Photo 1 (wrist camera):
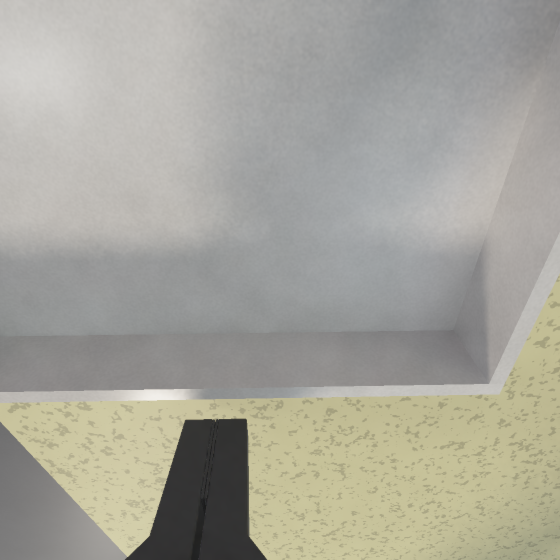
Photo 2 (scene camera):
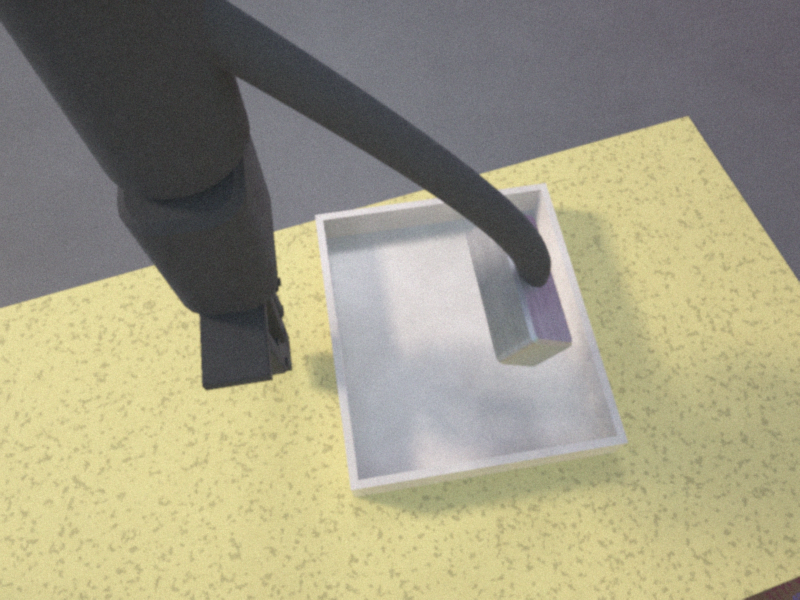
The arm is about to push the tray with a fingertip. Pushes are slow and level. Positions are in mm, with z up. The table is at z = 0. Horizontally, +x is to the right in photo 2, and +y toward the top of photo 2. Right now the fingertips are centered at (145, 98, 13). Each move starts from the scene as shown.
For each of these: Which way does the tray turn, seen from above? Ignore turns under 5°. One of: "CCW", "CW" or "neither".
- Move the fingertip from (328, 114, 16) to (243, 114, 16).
neither
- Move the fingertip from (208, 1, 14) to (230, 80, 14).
neither
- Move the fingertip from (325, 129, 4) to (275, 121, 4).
neither
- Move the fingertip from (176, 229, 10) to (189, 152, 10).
CCW
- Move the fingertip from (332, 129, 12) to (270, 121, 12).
neither
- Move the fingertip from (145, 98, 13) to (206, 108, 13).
neither
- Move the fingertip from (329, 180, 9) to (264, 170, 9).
CCW
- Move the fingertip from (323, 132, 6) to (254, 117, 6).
neither
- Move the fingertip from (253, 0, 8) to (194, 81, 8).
CW
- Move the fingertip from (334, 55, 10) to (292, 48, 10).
CW
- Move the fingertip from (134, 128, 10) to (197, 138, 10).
CW
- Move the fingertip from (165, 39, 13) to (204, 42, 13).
CCW
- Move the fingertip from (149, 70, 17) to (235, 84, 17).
CCW
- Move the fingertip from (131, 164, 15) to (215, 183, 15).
CW
